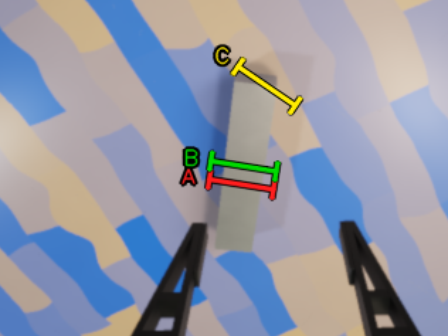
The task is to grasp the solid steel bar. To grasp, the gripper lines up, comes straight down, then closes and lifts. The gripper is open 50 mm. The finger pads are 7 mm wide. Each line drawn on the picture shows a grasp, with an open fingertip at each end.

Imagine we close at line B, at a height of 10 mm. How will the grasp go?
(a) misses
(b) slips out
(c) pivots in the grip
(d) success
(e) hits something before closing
d
